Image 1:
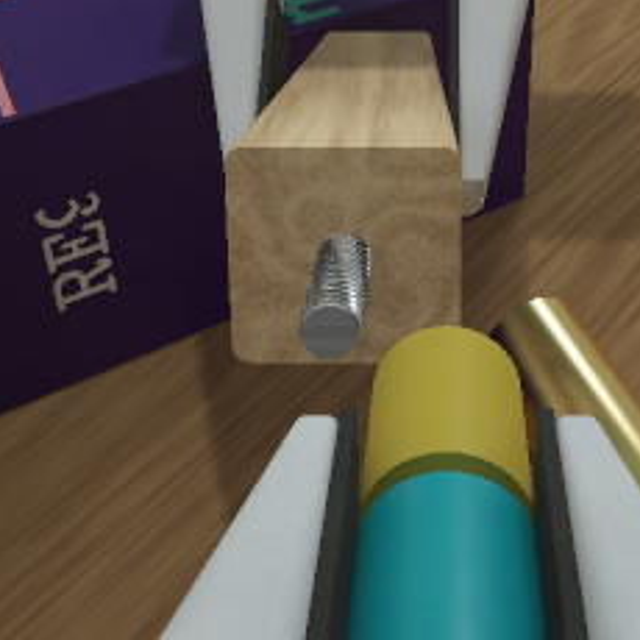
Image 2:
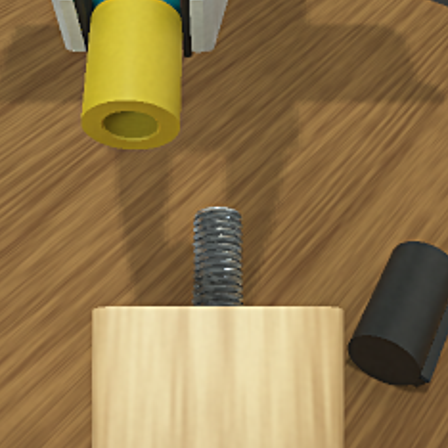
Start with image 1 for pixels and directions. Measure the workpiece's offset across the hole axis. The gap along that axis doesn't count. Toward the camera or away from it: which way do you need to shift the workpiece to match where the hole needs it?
Toward

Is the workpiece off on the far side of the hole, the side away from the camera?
Yes

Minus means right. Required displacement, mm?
-10.7 mm

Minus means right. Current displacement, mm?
10.7 mm
